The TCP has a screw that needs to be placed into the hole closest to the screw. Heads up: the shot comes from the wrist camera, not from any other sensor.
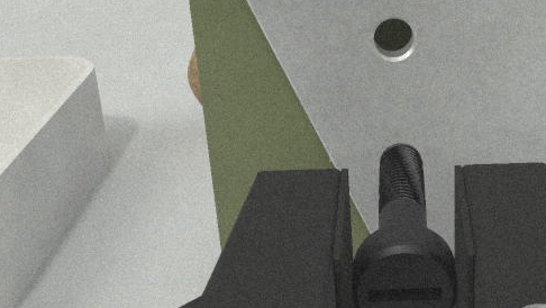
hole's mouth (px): (393, 39)
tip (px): (401, 162)
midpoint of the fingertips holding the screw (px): (403, 248)
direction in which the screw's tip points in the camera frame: [0.01, -0.47, 0.88]
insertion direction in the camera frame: [-0.05, -0.46, 0.89]
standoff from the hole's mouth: 43.3 mm
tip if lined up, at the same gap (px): (415, 131)
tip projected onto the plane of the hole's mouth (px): (383, 64)
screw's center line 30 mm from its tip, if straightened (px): (420, 269)
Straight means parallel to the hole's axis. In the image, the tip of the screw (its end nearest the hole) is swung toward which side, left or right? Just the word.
right
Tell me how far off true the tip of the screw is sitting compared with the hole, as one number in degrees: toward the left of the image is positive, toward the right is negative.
-4°
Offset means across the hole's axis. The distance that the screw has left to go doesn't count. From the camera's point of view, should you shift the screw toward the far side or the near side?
The near side
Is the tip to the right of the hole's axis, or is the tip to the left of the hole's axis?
left
